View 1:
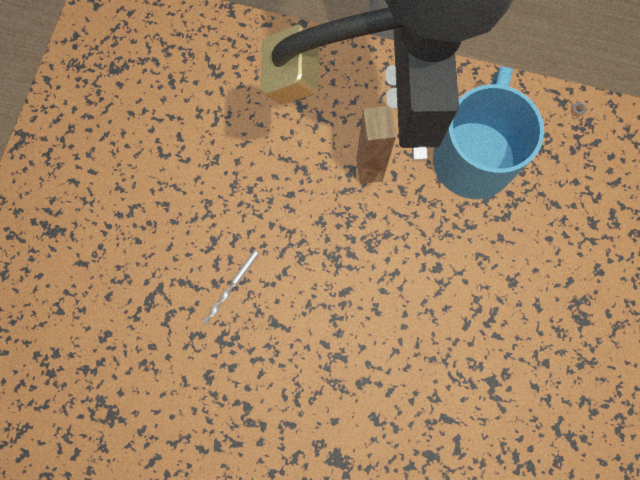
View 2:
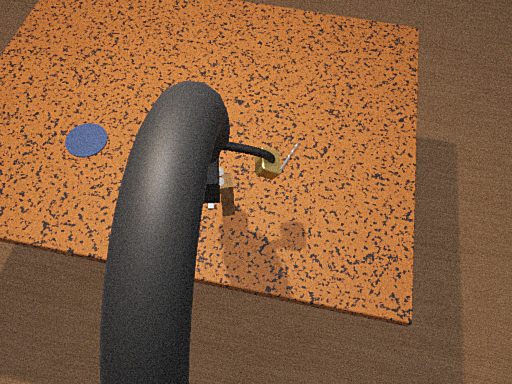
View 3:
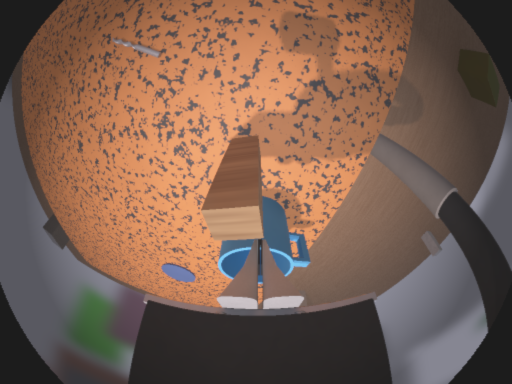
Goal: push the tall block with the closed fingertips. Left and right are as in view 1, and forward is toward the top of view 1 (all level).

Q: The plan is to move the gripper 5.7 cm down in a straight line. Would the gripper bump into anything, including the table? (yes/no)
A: yes
